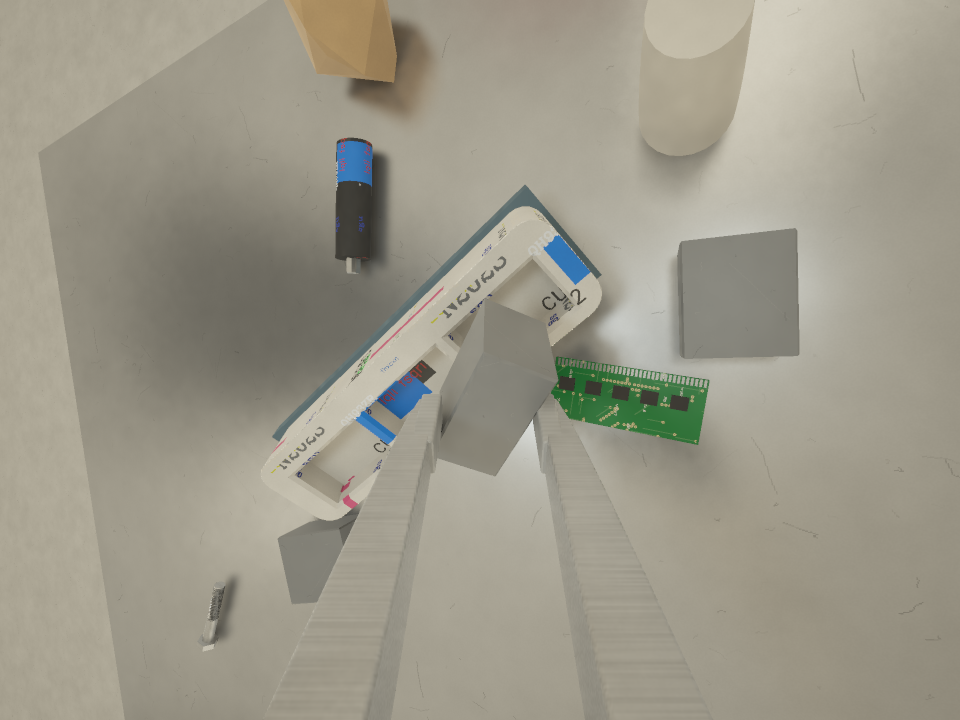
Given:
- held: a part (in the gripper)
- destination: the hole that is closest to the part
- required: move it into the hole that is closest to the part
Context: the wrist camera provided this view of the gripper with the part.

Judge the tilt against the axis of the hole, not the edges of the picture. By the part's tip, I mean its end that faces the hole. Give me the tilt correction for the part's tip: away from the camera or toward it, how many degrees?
Away from the camera, 5°
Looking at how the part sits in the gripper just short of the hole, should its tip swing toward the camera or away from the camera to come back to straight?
Its tip should swing 5° away from the camera.
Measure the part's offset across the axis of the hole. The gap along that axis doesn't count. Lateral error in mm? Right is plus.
-11 mm
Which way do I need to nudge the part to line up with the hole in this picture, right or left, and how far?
Right, 11 mm
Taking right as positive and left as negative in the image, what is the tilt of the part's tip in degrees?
2°
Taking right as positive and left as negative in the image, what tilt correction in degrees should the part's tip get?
-2°
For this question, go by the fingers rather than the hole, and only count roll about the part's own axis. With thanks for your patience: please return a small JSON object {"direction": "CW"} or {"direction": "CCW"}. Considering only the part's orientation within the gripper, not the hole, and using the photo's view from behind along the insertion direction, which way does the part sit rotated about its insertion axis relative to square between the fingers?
{"direction": "CW"}
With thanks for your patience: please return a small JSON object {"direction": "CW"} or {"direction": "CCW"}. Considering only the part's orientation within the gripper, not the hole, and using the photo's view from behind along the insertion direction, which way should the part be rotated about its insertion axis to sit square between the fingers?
{"direction": "CCW"}
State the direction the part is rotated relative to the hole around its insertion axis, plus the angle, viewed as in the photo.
counterclockwise, 22°
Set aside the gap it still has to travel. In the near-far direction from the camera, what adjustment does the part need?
Move it nearer the camera.
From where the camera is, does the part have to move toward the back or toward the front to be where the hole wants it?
front
